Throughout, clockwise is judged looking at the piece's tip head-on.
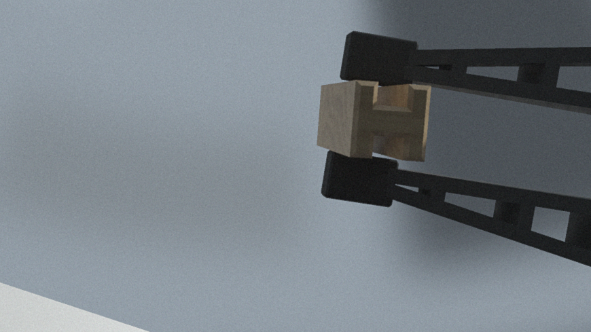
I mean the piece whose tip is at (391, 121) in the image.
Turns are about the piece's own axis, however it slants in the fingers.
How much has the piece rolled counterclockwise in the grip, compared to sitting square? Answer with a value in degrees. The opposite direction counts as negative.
5
